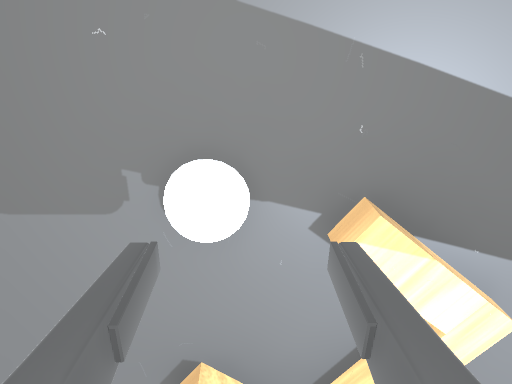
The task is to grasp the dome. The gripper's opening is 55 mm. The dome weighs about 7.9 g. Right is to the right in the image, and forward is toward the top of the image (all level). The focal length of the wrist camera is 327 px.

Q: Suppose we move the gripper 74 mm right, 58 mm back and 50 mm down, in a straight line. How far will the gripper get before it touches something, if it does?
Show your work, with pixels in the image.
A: Path of the gripper's tip: [244, 255] to [382, 291]
Height above the table: 40 mm to -10 mm
After 46 mm, a finger hits the U-shaped block at [390, 265].
Answer: About 46 mm
